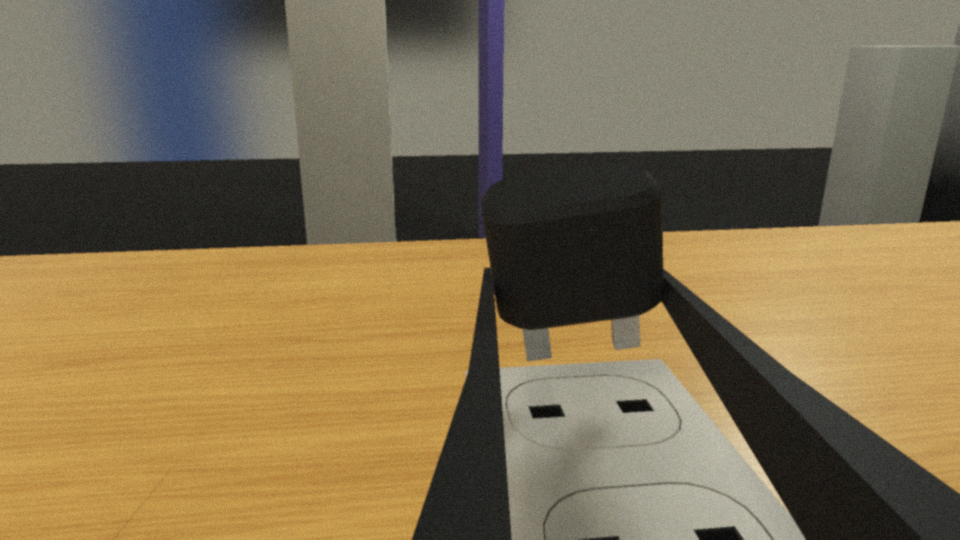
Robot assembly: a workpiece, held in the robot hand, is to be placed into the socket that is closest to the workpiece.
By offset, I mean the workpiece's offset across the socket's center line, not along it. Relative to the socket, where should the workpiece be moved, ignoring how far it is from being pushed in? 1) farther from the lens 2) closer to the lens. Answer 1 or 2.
2
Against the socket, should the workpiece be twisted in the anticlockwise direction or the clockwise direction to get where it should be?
anticlockwise
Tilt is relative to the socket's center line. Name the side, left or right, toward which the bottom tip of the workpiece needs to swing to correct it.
left
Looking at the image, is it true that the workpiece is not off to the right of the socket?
Yes
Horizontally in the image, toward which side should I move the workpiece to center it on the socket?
The right.
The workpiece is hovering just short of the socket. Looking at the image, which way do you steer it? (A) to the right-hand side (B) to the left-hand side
A
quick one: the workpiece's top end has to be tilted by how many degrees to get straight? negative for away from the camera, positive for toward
-10°
